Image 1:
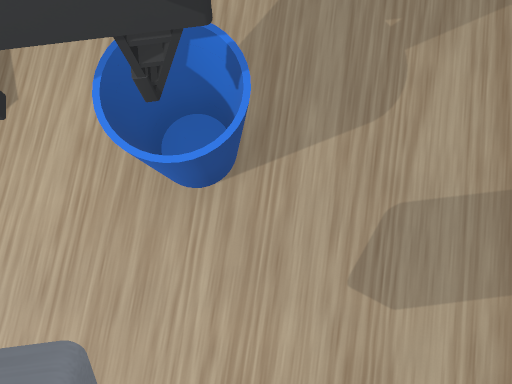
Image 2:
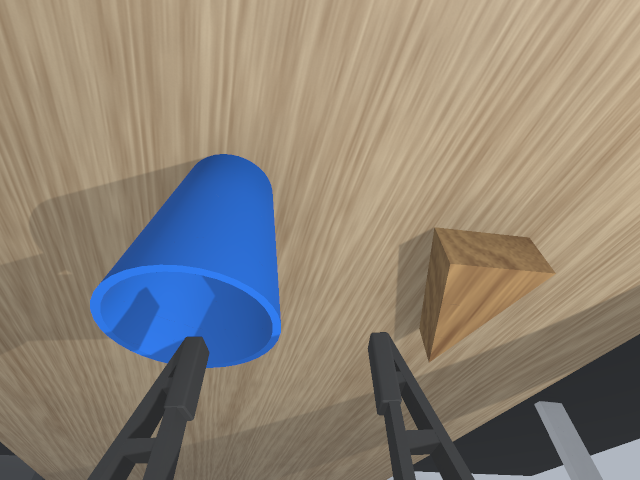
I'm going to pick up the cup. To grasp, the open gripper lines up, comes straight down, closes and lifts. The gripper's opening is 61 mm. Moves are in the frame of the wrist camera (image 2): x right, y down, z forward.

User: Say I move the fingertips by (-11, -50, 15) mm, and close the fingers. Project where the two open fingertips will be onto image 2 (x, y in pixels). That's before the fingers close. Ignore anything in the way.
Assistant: (194, 214) and (338, 212)

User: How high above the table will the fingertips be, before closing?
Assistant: 63 mm

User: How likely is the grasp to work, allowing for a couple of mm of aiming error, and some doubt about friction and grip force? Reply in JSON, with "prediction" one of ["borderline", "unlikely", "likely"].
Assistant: {"prediction": "unlikely"}

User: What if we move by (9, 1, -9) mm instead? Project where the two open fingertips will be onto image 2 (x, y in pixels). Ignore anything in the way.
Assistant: (222, 354) and (397, 350)

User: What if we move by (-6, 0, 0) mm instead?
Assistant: (190, 343) and (352, 339)

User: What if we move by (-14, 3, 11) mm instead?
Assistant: (181, 343) and (330, 339)

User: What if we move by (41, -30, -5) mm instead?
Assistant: (315, 264) and (483, 261)

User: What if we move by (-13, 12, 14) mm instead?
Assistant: (187, 362) and (332, 359)

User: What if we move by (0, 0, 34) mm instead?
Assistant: (231, 321) and (358, 318)
